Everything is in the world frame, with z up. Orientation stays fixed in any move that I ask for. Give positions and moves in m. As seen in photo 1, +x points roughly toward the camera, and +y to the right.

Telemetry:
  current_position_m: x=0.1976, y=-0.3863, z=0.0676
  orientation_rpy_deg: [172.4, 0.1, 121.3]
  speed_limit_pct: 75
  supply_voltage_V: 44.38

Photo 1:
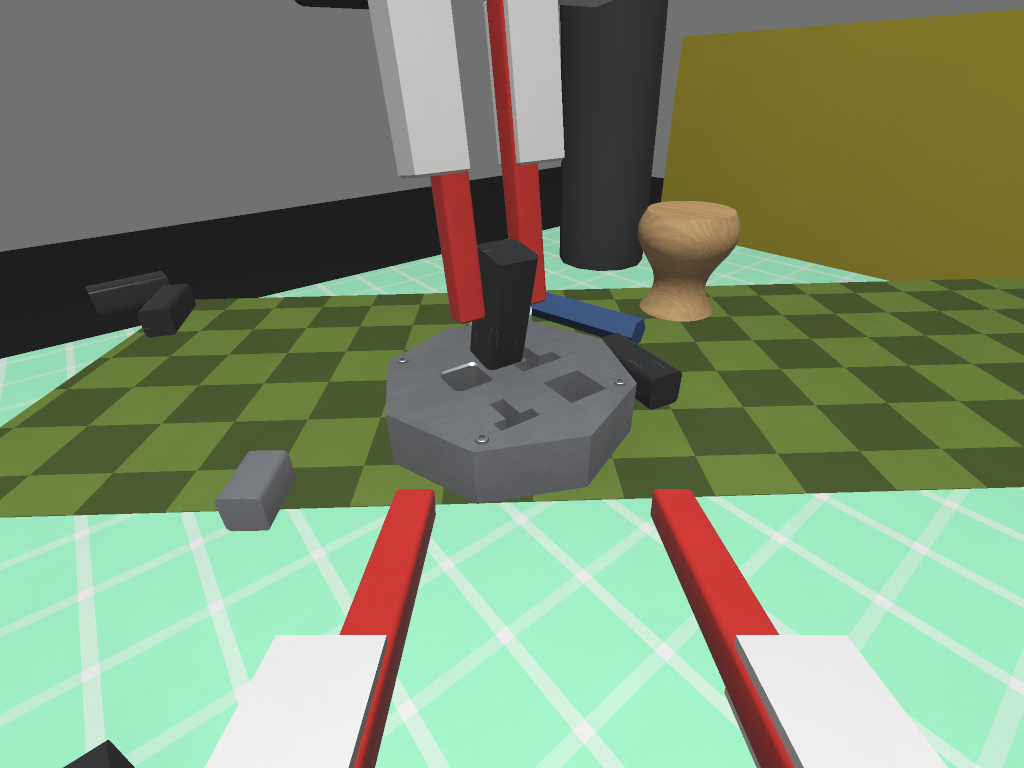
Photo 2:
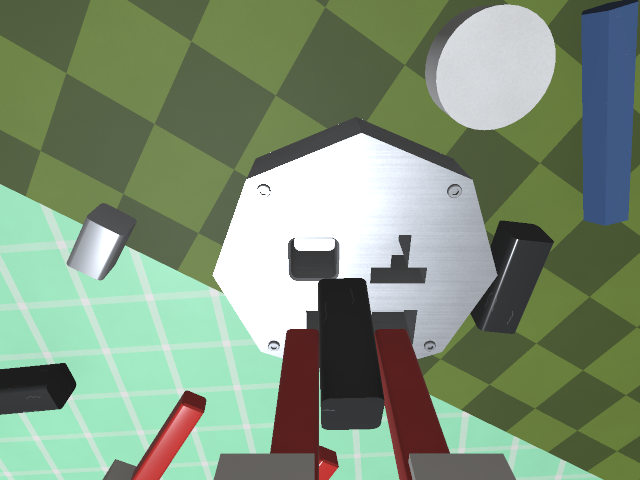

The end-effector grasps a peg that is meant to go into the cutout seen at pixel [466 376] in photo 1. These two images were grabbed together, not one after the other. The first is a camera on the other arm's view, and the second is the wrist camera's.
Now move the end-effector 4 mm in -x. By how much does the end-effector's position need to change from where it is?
x=-0.0040, y=0.0000, z=0.0000
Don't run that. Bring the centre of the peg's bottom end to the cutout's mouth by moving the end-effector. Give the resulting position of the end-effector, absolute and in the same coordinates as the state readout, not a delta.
x=0.1955, y=-0.4012, z=0.0549
